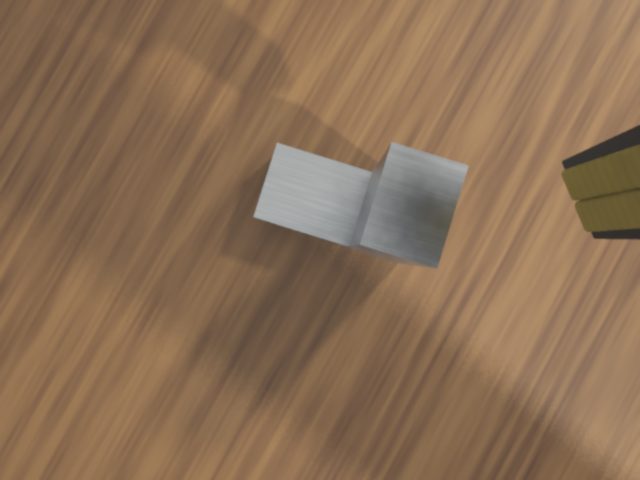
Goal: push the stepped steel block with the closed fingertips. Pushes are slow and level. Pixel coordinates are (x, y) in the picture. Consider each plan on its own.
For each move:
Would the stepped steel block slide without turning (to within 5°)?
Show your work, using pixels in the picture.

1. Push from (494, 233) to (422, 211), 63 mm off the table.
Center of mass: (371, 209)
The line of the push goes through the center of mass.
That leaves almost no lever to turn it.
Answer: Yes

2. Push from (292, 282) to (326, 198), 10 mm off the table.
Center of mass: (371, 209)
Looking along the push, its line passes 20 mm left of the center of mass.
Pushing on the left turns it clockwise.
Answer: No

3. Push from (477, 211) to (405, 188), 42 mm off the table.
Center of mass: (371, 209)
Looking along the push, its line passes 10 mm right of the center of mass.
Pushing on the right turns it counterclockwise.
Answer: No

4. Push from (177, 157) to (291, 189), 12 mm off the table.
Center of mass: (371, 209)
The line of the push goes through the center of mass.
That leaves almost no lever to turn it.
Answer: Yes
